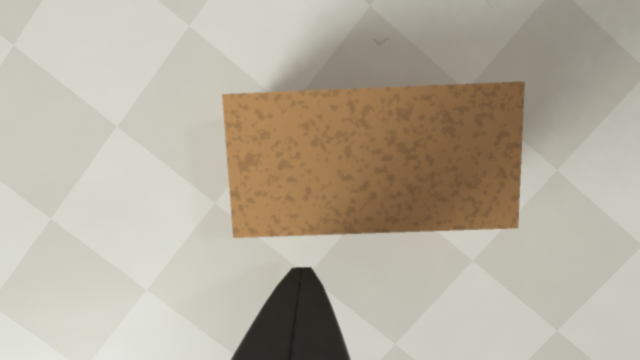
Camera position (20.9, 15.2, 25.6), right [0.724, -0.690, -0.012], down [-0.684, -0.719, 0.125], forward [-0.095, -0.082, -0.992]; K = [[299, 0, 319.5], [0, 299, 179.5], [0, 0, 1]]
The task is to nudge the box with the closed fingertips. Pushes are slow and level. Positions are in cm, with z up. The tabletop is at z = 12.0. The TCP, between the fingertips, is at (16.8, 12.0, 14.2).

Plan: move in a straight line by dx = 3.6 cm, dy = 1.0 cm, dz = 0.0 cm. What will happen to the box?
It slides along with almost no turn.

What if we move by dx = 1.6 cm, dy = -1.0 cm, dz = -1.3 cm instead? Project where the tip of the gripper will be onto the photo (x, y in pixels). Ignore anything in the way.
(345, 251)

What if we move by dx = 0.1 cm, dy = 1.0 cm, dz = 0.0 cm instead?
(286, 253)
